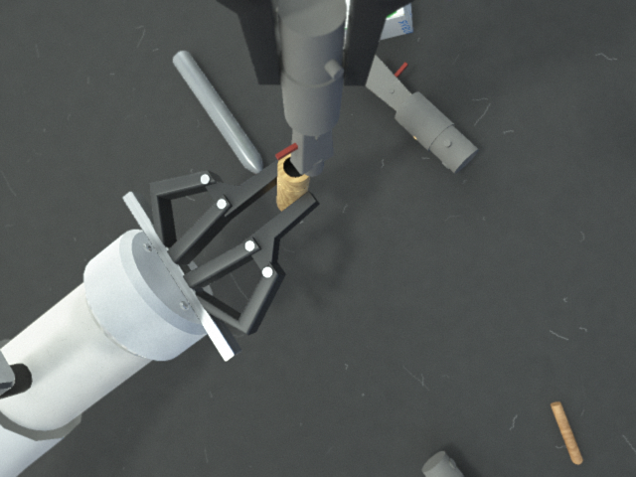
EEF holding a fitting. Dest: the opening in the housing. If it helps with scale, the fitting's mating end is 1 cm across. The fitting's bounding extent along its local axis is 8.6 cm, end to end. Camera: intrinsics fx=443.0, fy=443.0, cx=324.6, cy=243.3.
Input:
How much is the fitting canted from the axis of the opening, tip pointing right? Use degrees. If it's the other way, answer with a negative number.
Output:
5
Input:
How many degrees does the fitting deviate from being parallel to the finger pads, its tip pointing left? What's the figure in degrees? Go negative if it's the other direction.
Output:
0
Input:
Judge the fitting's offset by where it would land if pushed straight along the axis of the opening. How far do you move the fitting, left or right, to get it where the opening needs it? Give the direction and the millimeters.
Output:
7.2 mm left
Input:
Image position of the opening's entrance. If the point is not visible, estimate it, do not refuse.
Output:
(294, 166)
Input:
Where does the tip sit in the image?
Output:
(312, 166)
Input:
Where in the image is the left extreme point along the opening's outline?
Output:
(283, 164)
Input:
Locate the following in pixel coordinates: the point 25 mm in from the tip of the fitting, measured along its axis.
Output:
(312, 136)
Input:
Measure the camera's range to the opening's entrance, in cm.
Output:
19.3 cm
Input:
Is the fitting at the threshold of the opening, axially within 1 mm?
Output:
yes
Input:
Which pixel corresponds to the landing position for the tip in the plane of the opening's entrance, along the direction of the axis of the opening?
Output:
(311, 167)
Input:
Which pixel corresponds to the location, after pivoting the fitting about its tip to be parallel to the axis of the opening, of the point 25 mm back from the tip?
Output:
(317, 137)
